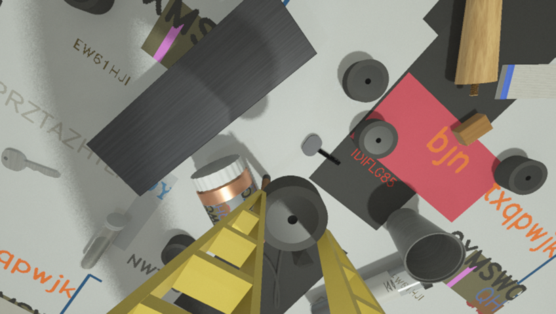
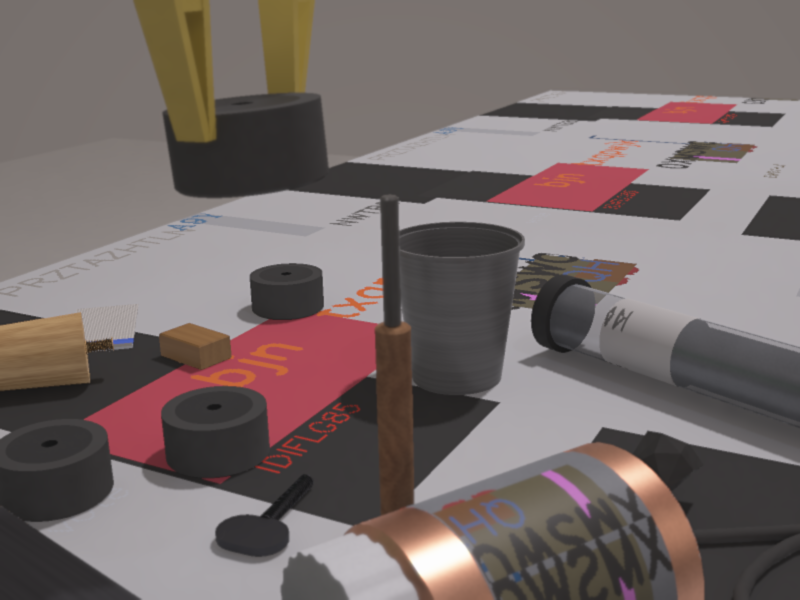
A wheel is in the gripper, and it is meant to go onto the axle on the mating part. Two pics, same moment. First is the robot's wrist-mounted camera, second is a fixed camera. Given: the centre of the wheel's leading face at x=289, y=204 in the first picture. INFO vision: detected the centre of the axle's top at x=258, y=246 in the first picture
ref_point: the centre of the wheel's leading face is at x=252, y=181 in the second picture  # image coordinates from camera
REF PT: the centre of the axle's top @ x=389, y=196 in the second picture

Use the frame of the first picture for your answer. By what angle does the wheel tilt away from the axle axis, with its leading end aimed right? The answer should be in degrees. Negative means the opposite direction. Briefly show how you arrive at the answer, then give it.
Leading end at x=289, y=204
10 mm back along its center line: x=291, y=212
If it were straight, that would be at x=290, y=213
The difference has a component of 0.5 px right
At about 1.94 px/mm, that's 0.5 / 1.94 = 0.3 mm
Its rear end leans asin(0.3 / 10) = 2° that way, so its leading end points left
Final answer: -2

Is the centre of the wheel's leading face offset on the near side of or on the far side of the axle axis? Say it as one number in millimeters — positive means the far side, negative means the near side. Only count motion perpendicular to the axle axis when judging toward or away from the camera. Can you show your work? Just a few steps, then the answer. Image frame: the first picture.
The first picture: leading end at x=289, y=204, axle at x=258, y=246
The second picture: leading end at x=252, y=181, axle at x=389, y=196
Let g be the gap along the axis, d the offset away from the first picture's camera, and s the offset to the right in the first picture
s ≈ 17.3 mm
In the first picture it looks -23.2 mm out along the axis: 0.6 g + 0.8 d - 0.07 s = -23.2
In the second picture it looks 4.1 mm out along the axis: 0.98 g + 0.03 d + 0.22 s = 4.1
Solving: g = 1.2 mm, d = -28.4 mm
Final answer: -28.4

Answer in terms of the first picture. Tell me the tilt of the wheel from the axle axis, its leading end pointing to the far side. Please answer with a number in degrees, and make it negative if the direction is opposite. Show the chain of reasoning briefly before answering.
Leading end at x=289, y=204
10 mm back along its center line: x=291, y=212
If it were straight, that would be at x=290, y=213
The difference has a component of 1.0 px to the near side
At about 1.72 px/mm, that's 1.0 / 1.72 = 0.6 mm
Its rear end leans asin(0.6 / 10) = 3° that way, so its leading end points to the far side
Final answer: 3

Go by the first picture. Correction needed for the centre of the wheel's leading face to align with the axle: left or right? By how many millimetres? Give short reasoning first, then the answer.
Leading end at x=289, y=204, axle at x=258, y=246
Gap along the axis ≈ 1.2 mm
Pushed straight on, it lands at x=289, y=203
Its miss has a component of 30.0 px right
Scale that way ≈ 1.74 px/mm
Offset = 30.0 / 1.74 = 17.2 mm
Final answer: Left, 17.2 mm
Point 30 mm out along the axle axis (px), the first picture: x=253, y=285
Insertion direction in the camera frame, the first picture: [0.00, -0.29, 0.96]
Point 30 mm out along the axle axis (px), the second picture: x=385, y=52
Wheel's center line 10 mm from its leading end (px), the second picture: x=246, y=137
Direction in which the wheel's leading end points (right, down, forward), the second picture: [0.09, 0.95, 0.30]
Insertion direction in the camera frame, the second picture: [0.02, 0.95, 0.32]
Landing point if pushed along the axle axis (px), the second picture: x=253, y=187

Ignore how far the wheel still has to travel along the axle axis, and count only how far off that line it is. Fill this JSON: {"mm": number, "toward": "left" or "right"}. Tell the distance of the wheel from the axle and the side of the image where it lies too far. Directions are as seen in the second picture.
{"mm": 29.7, "toward": "left"}

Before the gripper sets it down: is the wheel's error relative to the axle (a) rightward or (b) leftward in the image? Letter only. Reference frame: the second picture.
b

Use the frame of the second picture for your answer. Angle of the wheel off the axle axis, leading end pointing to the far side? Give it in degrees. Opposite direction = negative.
-1
